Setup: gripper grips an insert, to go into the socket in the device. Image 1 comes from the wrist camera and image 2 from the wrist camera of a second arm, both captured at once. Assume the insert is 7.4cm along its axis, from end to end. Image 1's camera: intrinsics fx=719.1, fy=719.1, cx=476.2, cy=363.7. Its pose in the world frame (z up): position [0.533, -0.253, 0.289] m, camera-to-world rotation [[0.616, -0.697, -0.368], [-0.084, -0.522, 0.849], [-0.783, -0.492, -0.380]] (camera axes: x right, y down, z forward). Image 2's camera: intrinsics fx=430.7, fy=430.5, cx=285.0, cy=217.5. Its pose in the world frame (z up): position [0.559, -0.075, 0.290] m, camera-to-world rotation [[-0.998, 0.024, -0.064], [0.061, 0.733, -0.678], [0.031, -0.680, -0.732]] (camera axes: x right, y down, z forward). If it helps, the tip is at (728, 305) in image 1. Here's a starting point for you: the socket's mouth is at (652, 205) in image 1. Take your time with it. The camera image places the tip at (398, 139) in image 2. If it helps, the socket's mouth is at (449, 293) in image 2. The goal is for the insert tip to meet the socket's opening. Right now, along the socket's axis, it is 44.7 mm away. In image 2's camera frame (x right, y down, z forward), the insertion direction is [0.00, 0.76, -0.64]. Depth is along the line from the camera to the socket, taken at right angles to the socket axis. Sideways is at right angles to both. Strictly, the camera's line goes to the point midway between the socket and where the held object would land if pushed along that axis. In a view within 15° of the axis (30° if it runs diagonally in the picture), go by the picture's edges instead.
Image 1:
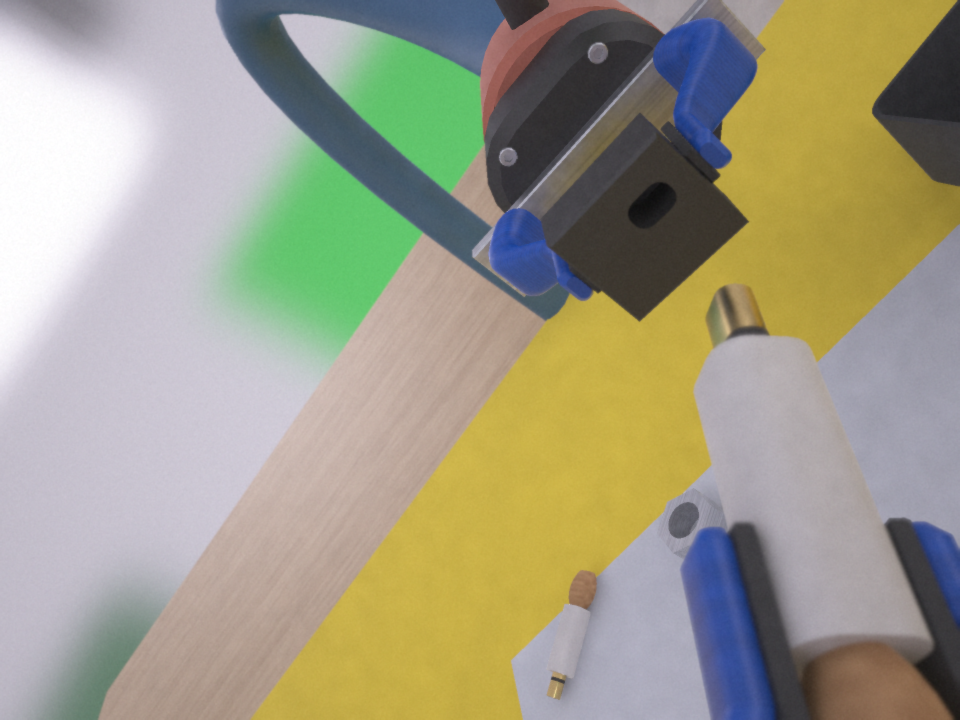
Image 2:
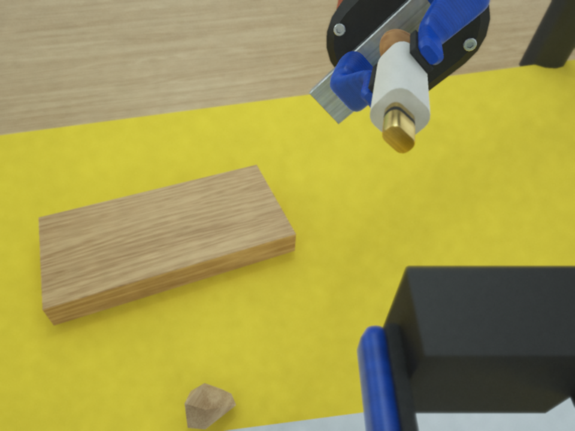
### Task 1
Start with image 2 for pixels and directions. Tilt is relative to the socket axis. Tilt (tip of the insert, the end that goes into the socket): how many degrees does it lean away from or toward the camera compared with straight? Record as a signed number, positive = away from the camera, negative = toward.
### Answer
-14°
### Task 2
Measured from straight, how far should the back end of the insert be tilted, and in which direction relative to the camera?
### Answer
14°, toward the camera
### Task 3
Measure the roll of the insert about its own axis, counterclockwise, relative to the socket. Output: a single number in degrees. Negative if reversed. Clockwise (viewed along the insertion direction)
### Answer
37
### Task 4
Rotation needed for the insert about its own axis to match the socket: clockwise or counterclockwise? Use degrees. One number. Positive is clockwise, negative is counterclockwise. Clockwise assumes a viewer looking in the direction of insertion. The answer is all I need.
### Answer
37
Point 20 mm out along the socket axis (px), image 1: (676, 245)
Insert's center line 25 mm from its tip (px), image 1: (774, 445)
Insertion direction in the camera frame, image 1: [-0.01, -0.54, 0.84]
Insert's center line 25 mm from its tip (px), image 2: (400, 98)
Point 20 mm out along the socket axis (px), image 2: (426, 212)
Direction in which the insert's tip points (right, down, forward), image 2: [-0.22, 0.63, -0.75]
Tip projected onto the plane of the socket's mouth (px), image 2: (438, 294)
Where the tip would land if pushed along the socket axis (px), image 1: (660, 200)
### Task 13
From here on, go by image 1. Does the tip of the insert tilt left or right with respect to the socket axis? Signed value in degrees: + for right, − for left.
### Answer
1
